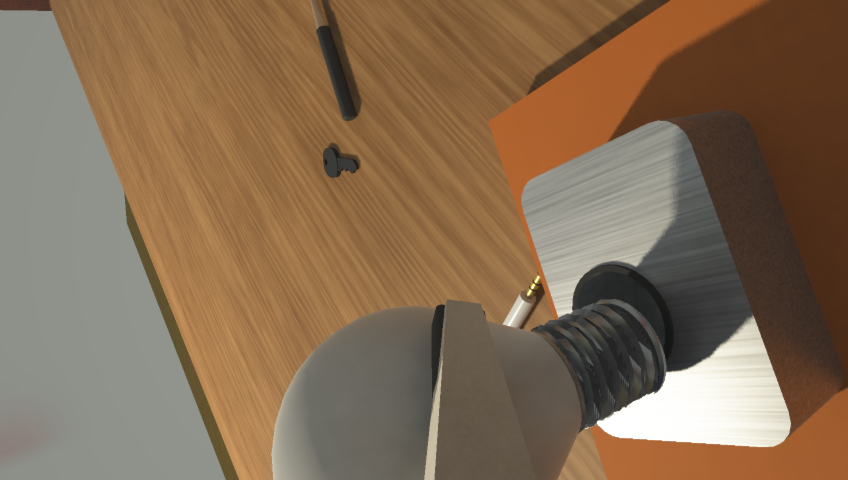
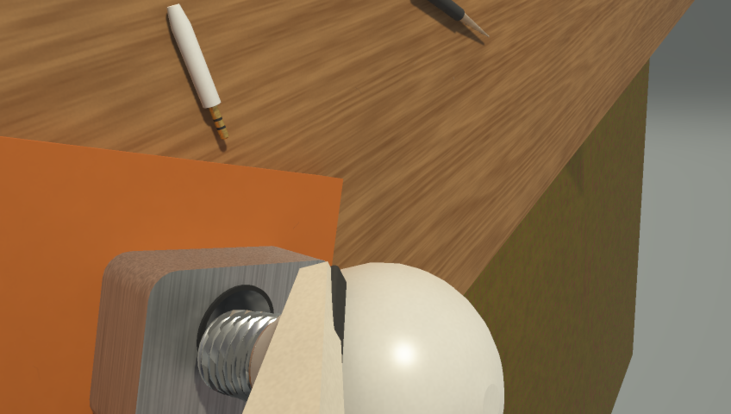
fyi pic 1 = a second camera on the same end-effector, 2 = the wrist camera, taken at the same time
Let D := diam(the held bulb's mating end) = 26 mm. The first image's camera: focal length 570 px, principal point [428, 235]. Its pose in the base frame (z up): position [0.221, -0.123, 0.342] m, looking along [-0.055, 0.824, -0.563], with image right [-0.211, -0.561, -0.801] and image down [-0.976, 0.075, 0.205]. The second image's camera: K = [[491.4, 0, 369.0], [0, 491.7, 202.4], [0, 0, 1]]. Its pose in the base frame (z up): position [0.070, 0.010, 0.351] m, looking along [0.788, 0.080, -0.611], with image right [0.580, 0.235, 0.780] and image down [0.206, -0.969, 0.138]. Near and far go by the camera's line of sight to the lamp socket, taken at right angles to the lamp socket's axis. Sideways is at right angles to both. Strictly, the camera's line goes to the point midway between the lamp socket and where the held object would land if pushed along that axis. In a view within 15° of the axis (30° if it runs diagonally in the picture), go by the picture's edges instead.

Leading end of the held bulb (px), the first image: [627, 346]
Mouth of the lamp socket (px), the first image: [617, 321]
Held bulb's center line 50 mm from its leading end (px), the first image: [452, 426]
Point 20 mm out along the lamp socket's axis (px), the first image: [566, 345]
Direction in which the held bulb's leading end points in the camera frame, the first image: [0.88, -0.26, 0.39]
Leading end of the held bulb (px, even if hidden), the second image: [231, 350]
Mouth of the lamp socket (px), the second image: [239, 330]
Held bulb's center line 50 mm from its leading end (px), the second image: [352, 375]
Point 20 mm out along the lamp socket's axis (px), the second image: [279, 349]
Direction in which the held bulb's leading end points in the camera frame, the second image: [-0.78, 0.06, 0.62]
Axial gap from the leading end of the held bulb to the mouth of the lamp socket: 5 mm
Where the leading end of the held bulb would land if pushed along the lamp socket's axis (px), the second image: [223, 345]
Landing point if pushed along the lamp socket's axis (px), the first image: [638, 340]
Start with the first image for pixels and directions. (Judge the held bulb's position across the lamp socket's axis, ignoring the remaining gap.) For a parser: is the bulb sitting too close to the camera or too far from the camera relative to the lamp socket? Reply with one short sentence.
It is too close to the camera.
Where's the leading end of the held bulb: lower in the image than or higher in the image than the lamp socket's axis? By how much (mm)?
Lower, 6 mm
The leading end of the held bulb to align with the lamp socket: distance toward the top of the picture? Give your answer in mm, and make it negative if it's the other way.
6
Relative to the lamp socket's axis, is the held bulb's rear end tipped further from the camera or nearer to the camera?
Further
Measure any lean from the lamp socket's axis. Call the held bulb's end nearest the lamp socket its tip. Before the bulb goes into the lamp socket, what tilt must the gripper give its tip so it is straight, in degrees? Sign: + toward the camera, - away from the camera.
-11.3°
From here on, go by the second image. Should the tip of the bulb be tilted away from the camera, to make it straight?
No
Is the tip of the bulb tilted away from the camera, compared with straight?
Yes
